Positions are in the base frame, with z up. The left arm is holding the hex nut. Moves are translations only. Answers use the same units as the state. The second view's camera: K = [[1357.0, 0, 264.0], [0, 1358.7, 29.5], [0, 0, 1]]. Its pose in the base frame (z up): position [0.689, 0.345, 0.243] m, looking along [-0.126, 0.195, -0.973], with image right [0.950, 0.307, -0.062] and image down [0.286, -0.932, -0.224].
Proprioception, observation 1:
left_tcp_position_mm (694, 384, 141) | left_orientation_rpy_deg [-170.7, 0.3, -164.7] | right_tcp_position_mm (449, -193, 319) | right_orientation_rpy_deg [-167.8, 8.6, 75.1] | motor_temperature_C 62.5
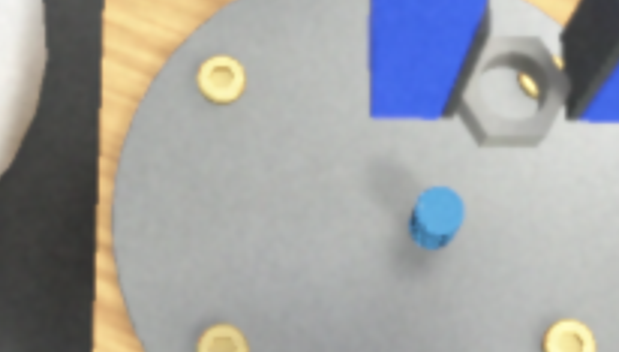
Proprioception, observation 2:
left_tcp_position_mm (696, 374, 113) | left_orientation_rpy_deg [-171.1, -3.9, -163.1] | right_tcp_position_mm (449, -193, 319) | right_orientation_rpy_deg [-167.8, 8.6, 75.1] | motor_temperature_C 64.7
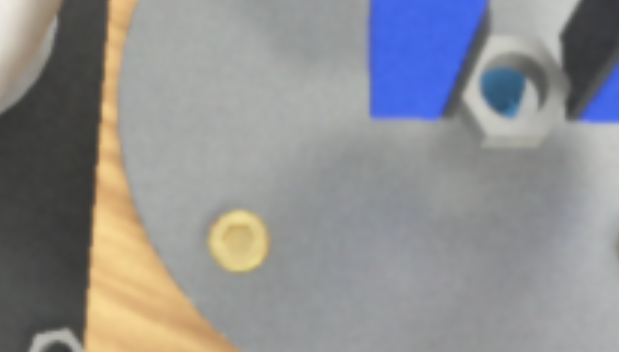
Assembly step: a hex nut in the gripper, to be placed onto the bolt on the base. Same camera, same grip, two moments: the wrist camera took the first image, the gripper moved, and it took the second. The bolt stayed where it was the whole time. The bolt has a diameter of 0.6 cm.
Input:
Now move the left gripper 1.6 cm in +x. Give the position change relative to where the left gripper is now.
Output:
(16, 0, 0)
